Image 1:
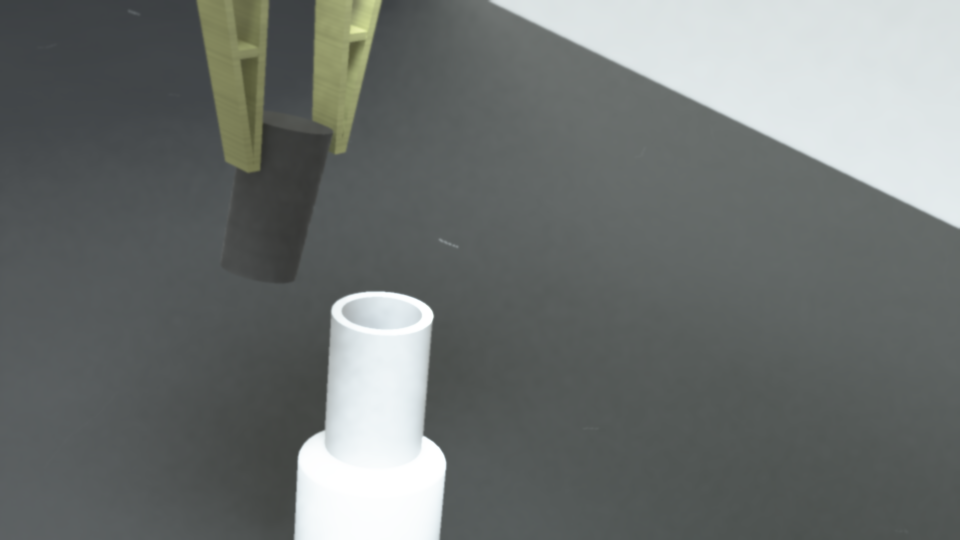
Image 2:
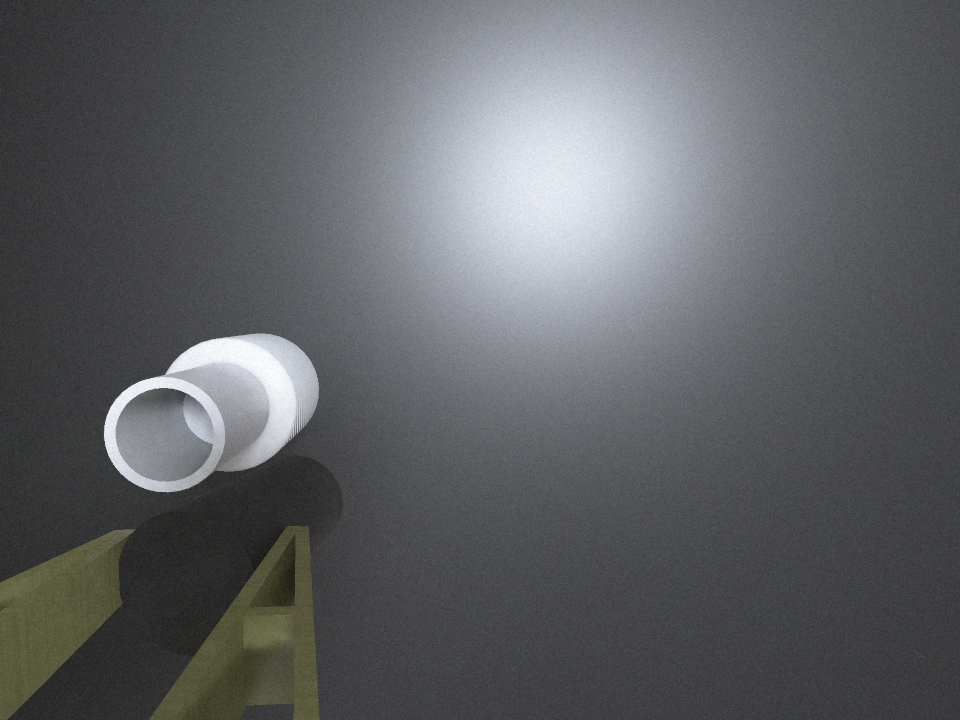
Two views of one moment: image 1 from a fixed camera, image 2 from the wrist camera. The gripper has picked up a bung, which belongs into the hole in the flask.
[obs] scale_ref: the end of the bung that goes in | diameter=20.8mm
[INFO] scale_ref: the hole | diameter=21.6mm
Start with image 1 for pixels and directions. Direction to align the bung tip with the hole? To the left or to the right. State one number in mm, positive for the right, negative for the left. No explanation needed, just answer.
32

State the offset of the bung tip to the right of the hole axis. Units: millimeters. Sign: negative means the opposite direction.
-32

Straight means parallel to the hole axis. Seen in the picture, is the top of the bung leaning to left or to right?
right

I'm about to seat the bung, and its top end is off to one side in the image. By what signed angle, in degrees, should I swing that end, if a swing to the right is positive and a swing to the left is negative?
-9.2°

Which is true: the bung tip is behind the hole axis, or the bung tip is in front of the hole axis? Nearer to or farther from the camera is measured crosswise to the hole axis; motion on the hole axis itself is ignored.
In front

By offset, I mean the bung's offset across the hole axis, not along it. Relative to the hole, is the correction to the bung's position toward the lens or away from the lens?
Away from the lens

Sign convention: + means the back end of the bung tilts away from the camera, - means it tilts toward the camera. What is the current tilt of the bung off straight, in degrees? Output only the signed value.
+8.8
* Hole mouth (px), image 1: x=382, y=312
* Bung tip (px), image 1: x=258, y=270
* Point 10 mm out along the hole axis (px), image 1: x=384, y=278
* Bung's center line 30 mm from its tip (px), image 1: x=282, y=155
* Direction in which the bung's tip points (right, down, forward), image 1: [-0.23, 0.95, 0.22]
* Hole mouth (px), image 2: x=165, y=435
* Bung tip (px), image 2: x=298, y=500
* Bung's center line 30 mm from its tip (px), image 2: x=218, y=560
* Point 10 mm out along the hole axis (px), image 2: x=145, y=444
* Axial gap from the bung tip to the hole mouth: 16 mm
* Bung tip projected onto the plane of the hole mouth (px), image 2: x=312, y=480
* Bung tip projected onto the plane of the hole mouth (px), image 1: x=256, y=327

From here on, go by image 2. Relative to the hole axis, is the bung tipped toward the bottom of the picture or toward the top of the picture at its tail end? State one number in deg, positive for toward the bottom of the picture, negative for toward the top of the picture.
0.7
